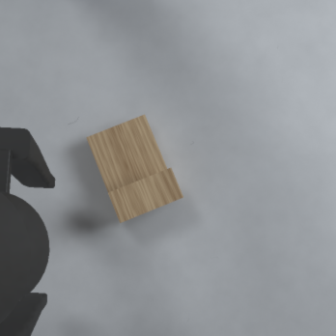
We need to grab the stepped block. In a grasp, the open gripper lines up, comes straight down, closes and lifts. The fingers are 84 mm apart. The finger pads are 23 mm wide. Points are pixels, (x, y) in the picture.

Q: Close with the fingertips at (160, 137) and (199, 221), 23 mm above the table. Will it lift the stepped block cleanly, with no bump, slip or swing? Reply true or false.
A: true
